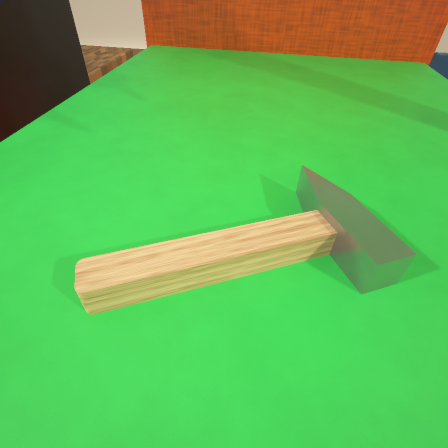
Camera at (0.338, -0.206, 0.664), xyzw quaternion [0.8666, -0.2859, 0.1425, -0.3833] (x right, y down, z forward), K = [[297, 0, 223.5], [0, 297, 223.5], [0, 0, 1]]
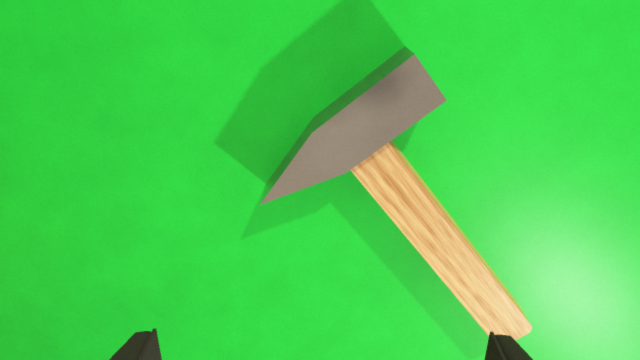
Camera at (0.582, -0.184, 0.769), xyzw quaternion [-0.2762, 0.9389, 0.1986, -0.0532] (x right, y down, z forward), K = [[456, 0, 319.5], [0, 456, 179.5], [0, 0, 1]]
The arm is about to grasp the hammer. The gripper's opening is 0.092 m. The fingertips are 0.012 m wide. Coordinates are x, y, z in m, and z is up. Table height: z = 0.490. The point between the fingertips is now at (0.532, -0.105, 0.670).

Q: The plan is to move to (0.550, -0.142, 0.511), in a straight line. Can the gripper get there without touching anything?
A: No

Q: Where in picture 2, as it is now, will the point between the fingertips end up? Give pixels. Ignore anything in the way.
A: (332, 81)
